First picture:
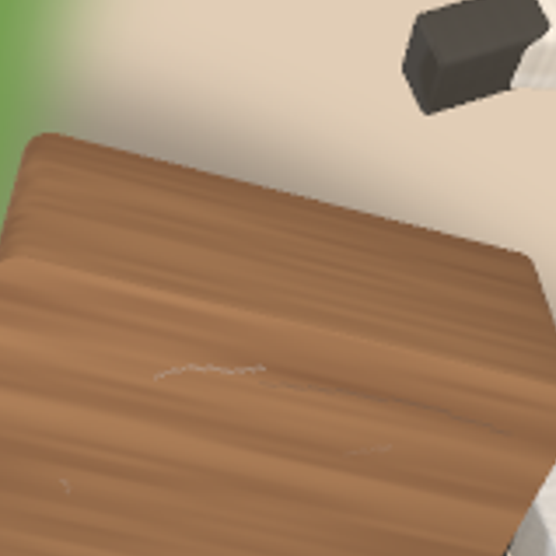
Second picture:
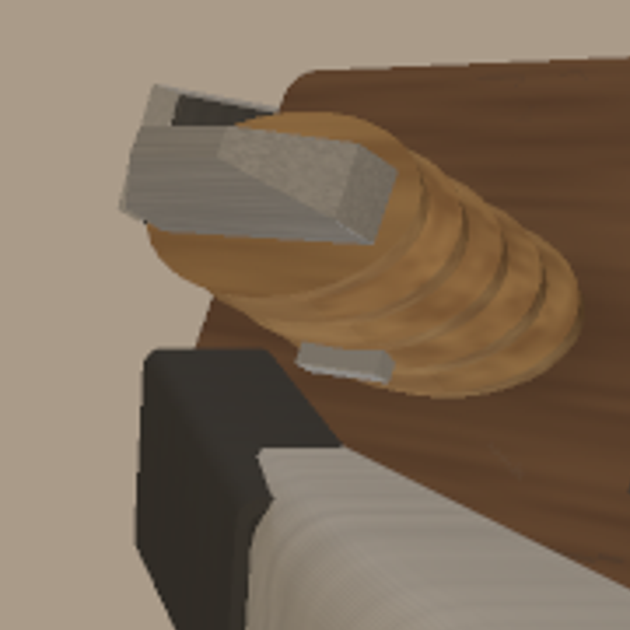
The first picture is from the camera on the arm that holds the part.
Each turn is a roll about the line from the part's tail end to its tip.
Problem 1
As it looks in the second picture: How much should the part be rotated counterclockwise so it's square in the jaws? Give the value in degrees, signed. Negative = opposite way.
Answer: -17

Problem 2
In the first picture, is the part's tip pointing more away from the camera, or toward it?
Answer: Away

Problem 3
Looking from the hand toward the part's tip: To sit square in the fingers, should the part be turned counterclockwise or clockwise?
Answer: Counterclockwise

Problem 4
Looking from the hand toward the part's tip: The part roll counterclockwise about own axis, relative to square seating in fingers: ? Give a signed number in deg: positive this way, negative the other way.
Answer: -17

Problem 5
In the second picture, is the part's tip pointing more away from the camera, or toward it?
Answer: Toward

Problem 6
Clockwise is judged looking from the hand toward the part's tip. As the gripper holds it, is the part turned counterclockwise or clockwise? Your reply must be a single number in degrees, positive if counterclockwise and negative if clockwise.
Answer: -17
